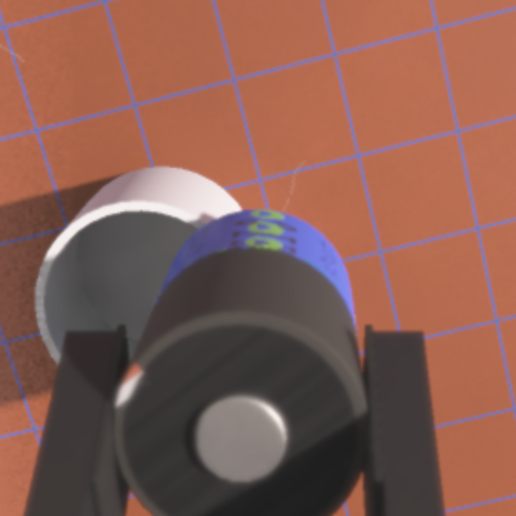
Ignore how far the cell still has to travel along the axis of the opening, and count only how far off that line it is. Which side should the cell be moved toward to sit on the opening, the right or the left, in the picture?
left
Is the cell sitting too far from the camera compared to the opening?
No
